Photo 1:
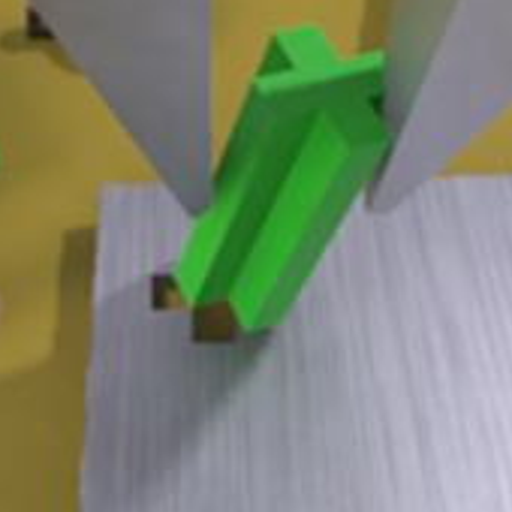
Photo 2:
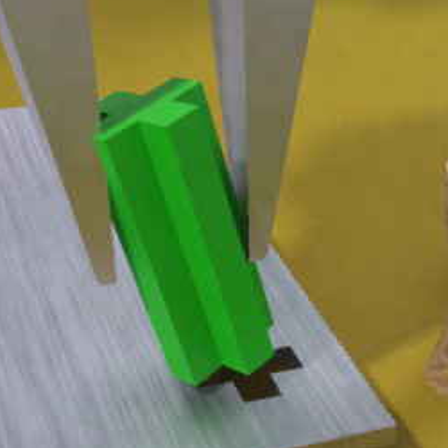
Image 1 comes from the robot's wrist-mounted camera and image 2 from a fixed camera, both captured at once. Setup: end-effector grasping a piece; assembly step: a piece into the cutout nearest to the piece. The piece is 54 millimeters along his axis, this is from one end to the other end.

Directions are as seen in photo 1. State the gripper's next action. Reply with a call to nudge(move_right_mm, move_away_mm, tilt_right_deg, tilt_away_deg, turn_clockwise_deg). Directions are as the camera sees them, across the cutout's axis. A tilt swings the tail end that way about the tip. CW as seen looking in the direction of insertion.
nudge(-4.5, 0.2, -15, 5, 26)
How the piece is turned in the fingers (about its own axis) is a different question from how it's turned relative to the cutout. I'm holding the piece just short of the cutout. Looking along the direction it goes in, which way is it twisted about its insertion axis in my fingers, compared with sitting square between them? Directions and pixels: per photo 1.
Counterclockwise
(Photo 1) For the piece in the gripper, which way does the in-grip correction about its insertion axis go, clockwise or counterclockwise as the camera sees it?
clockwise
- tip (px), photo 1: x=236, y=274
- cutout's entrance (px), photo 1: x=212, y=290
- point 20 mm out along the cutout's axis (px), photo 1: x=211, y=222
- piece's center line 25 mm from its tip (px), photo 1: x=275, y=196
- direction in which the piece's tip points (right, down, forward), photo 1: [-0.22, 0.59, 0.78]
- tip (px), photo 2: x=223, y=349
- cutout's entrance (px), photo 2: x=244, y=366
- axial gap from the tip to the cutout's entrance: 5.2 mm
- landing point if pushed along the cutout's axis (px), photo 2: x=223, y=369
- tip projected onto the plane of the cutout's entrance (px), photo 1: x=236, y=291
